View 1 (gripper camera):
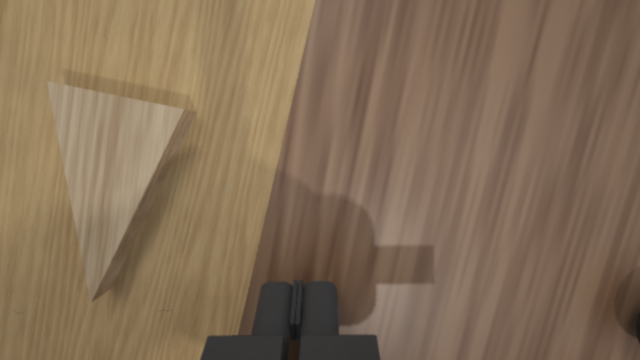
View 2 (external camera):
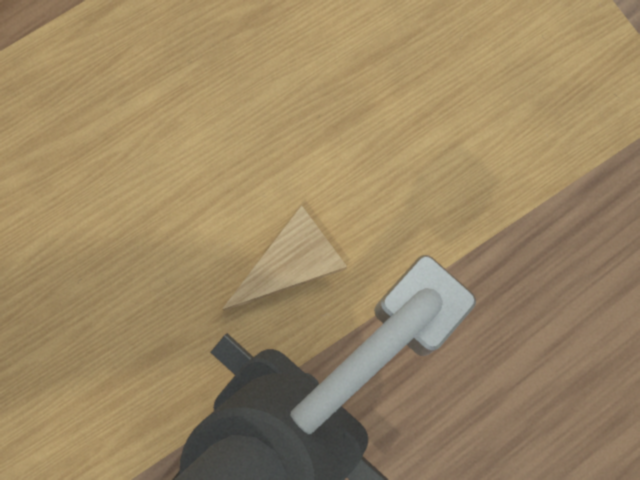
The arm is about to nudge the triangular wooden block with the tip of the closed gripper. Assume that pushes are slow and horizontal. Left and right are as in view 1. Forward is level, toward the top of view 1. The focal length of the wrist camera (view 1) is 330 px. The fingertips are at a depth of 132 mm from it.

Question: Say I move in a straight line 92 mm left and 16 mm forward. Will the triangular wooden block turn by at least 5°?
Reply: Yes
